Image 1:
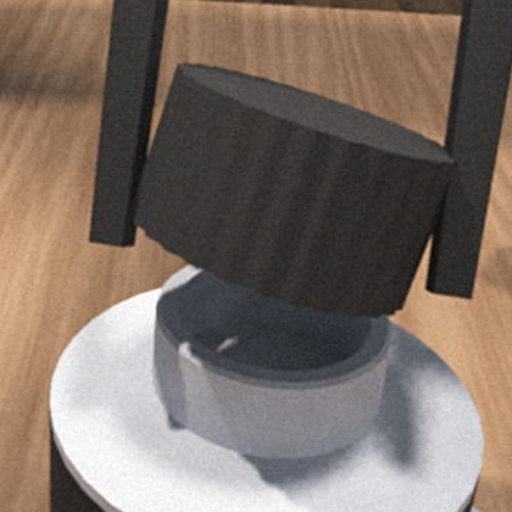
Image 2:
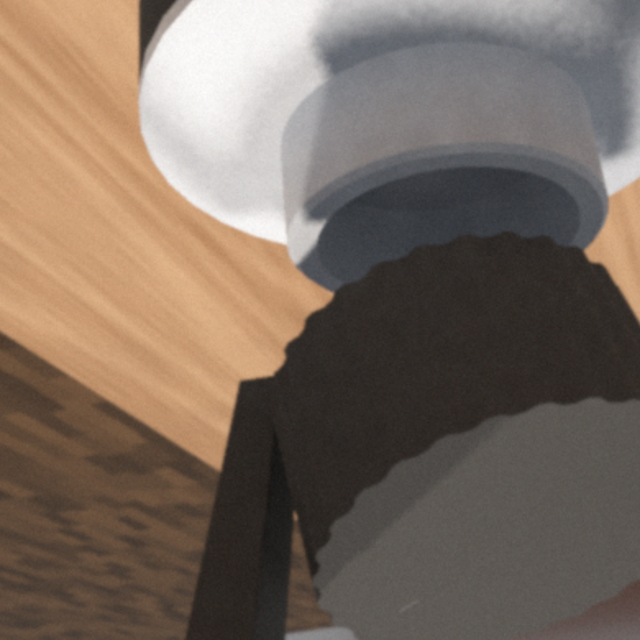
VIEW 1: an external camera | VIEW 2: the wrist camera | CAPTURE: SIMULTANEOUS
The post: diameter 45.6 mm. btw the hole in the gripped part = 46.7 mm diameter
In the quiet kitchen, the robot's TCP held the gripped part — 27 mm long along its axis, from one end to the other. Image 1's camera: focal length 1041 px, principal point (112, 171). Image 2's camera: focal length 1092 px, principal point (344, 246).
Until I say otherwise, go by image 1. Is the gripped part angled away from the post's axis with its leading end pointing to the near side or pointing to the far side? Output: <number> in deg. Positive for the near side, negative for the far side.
16
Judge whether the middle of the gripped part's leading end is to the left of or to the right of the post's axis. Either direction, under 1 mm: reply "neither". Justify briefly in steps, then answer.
Leading end at (265, 252), post at (273, 310)
Gap along the axis ≈ 17.0 mm
Pushed straight on, it lands at (256, 329)
Its miss has a component of 14.2 px left
Scale that way ≈ 5.29 px/mm
Offset = 14.2 / 5.29 = 2.7 mm
Answer: Left
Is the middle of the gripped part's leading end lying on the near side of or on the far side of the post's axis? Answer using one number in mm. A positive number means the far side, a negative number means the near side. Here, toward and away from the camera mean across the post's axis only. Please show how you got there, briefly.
Image 1: leading end at (265, 252), post at (273, 310)
Image 2: leading end at (451, 371), post at (448, 239)
Let g be the gap along the axis, d the offset away from image 1's camera, and s the offset to the right in image 1
s ≈ -2.7 mm
In image 1 it looks 10.2 mm out along the axis: 0.83 g + 0.56 d = 10.2
In image 2 it looks 18.4 mm out along the axis: 0.88 g - 0.48 d - 0.03 s = 18.4
Solving: g = 17.0 mm, d = -7.0 mm
Answer: -7.0
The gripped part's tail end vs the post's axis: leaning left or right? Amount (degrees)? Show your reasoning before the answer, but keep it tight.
Leading end at (265, 252)
20 mm back along its center line: (302, 149)
If it were straight, that would be at (276, 153)
The difference has a component of 25.0 px right
At about 5.81 px/mm, that's 25.0 / 5.81 = 4.3 mm
Its tail end leans asin(4.3 / 20) = 12° that way, so its leading end points left
Answer: 12 degrees right
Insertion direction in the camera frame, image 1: [-0.03, 0.89, 0.46]
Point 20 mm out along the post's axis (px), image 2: (467, 370)
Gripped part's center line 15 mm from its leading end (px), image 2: (486, 456)
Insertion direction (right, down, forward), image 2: [-0.08, -0.87, 0.48]
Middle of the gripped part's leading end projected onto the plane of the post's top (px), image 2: (436, 264)
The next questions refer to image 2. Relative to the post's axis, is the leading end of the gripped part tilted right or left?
Left
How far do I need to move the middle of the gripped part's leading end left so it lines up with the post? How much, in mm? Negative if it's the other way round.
-2.1
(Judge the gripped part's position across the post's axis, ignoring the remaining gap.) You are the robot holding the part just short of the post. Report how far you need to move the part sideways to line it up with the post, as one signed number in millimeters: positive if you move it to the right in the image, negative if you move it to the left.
+2.1 mm
